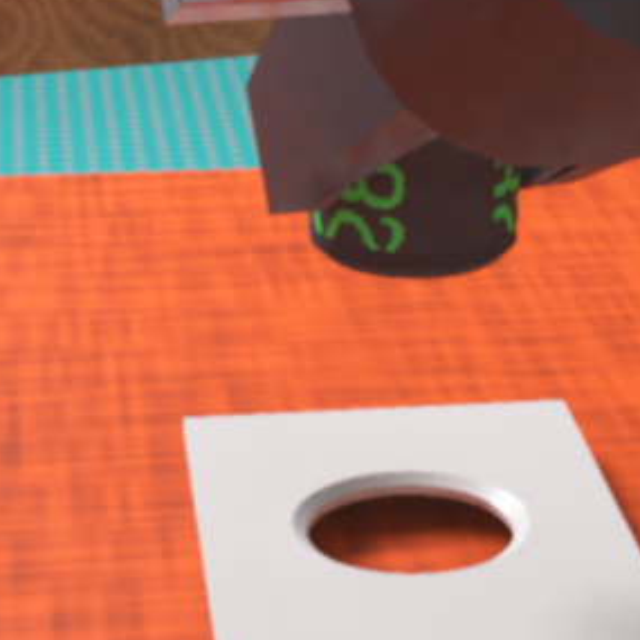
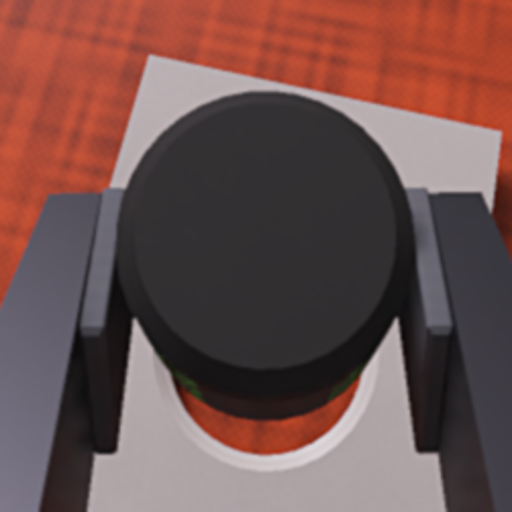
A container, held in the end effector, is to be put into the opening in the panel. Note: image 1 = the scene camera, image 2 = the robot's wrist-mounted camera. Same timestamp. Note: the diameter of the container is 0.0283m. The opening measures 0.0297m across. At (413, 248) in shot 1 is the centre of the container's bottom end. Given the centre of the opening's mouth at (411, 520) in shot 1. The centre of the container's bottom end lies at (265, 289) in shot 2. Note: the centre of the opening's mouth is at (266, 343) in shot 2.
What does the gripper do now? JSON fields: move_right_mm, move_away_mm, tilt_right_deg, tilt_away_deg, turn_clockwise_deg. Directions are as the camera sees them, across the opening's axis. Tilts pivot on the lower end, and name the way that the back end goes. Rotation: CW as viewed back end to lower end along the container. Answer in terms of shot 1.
{"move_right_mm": 0.2, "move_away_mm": -0.4, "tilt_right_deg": 0, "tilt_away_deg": 0, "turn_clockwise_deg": 0}
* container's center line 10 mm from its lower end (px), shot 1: (414, 178)
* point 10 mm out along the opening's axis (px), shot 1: (412, 456)
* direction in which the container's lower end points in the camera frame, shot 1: [-0.04, 0.93, 0.37]
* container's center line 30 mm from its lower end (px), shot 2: (265, 228)
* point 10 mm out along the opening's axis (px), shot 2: (266, 333)
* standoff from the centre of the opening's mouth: 41 mm
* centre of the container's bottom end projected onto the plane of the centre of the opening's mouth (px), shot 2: (265, 340)
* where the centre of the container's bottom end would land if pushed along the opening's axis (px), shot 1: (409, 519)
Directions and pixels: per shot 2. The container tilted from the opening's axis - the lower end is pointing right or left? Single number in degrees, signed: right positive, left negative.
0.0
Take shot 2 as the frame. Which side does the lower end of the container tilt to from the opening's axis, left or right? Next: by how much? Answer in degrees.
0.0°
